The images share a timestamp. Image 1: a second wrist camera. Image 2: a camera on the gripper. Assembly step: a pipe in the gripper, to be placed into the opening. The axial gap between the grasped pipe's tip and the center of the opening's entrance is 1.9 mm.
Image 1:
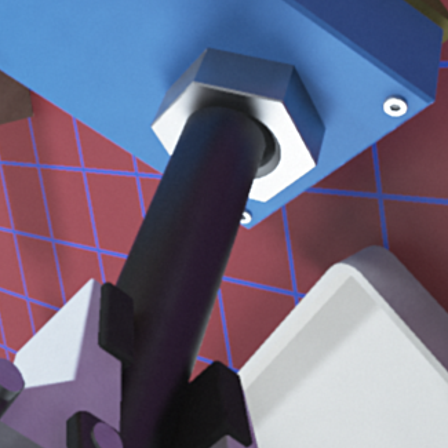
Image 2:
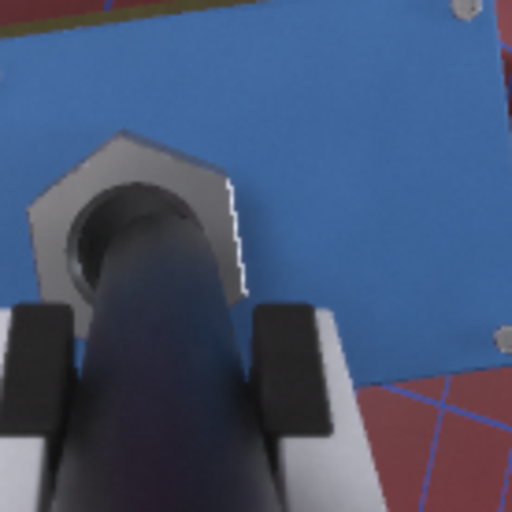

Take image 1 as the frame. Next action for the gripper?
Shift the pipe 2 mm right and 4 mm farther from the camera. Then slide it straight in.
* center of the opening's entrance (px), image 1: (231, 146)
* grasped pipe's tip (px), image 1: (223, 137)
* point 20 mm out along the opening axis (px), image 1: (207, 213)
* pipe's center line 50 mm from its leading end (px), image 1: (150, 331)
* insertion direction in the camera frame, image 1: [0.32, -0.70, 0.64]
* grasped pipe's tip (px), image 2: (159, 269)
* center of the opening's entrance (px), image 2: (136, 252)
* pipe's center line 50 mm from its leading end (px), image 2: (162, 370)
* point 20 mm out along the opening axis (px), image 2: (133, 283)
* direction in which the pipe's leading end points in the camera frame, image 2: [-0.01, -0.05, 1.00]
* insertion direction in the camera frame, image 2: [0.00, -0.05, 1.00]
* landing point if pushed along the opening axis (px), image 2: (159, 267)
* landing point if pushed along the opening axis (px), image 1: (226, 131)
